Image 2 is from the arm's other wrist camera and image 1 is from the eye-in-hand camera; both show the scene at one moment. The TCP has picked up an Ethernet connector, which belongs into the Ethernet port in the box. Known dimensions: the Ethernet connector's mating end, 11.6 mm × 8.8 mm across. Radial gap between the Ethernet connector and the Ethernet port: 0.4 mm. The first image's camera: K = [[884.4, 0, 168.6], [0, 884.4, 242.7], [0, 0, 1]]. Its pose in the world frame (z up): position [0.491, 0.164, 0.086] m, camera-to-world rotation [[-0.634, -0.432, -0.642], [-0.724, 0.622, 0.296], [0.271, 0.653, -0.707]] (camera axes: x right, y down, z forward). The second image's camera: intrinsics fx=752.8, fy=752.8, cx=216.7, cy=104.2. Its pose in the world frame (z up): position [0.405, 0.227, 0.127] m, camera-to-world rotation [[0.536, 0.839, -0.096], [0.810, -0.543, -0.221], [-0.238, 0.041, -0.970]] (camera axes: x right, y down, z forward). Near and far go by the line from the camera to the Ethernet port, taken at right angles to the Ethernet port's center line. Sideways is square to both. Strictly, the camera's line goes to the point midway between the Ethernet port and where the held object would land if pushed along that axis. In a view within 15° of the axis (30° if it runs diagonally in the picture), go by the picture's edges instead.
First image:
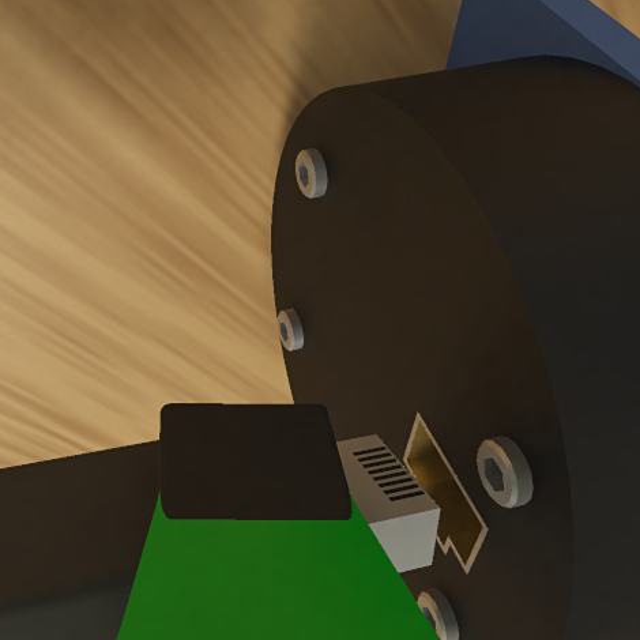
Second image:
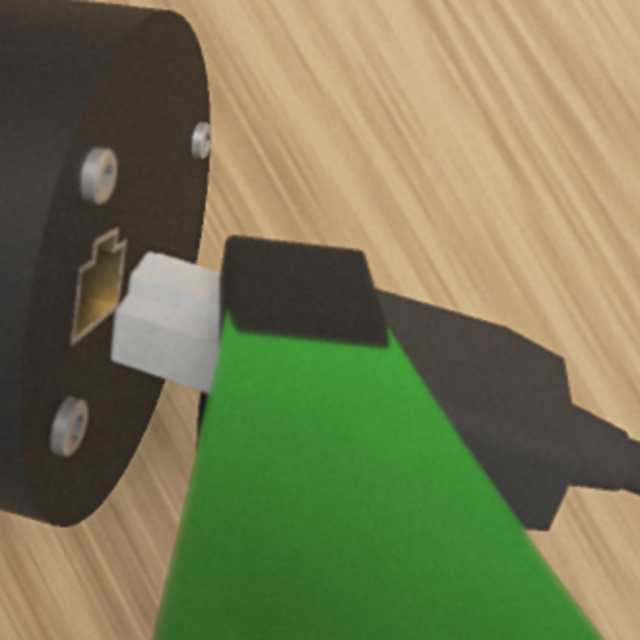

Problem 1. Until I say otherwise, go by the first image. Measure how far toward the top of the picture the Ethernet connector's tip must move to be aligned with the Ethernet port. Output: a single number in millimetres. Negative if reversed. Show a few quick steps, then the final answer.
Leading end at [404, 496], Ethernet port at [442, 491]
Gap along the axis ≈ 4.2 mm
Pushed straight in, it lands at [443, 485]
Its miss has a component of 4.8 px toward the top of the picture
Scale that way ≈ 10.78 px/mm
Offset = 4.8 / 10.78 = 0.4 mm
=> -0.4
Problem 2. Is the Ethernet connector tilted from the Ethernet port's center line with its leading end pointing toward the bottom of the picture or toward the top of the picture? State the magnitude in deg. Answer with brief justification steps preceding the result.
Leading end at [404, 496]
30 mm back along its center line: [103, 561]
If it were straight, that would be at [103, 576]
The difference has a component of 14.4 px toward the top of the picture
At about 11.82 px/mm, that's 14.4 / 11.82 = 1.2 mm
Its back end leans asin(1.2 / 30) = 2° that way, so its leading end points toward the bottom of the picture
=> down, 2°
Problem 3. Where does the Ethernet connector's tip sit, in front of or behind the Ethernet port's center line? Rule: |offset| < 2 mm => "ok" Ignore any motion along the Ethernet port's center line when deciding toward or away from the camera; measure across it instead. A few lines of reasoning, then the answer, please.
The first image: leading end at [404, 496], Ethernet port at [442, 491]
The second image: leading end at [134, 303], Ethernet port at [100, 288]
Let g be the gap along the axis, d the offset away from the first image's camera, and s the offset downward in the first image
s ≈ -0.4 mm
In the first image it looks 3.5 mm out along the axis: 0.91 g + 0.41 d = 3.5
In the second image it looks 0.8 mm across the axis (down is positive): -0.99 d - 0.12 s = 0.8
Solving: g = 4.2 mm, d = -0.8 mm
=> ok
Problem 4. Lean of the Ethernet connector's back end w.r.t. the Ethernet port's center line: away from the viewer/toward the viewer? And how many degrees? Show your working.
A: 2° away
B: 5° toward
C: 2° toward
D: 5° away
Leading end at [404, 496]
30 mm back along its center line: [103, 561]
If it were straight, that would be at [103, 576]
The difference has a component of 1.7 px toward the viewer
At about 0.62 px/mm, that's 1.7 / 0.62 = 2.7 mm
Its back end leans asin(2.7 / 30) = 5° that way, so its leading end points away from the viewer
=> B
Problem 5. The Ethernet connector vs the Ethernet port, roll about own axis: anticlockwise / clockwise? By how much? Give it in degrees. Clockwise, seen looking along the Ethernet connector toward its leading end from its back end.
anticlockwise, 18°
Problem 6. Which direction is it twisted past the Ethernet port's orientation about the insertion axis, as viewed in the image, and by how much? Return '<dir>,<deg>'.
counterclockwise,18
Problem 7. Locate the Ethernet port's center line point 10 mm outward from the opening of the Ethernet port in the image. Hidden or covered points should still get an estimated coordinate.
[348, 516]
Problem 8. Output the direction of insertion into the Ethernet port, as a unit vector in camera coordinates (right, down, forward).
[0.96, -0.19, 0.20]
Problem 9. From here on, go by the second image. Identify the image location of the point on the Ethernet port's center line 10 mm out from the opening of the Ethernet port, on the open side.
[183, 306]
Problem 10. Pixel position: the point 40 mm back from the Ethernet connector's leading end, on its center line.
[497, 420]
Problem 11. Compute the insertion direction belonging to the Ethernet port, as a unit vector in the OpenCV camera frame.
[-0.96, -0.14, 0.23]
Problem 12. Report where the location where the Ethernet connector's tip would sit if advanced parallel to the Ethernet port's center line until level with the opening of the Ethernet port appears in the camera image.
[99, 296]
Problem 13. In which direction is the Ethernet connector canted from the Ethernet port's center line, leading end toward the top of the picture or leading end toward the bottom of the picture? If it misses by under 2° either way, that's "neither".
up
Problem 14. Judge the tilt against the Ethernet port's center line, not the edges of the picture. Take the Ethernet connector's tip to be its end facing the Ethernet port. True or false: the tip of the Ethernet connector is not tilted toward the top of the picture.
False
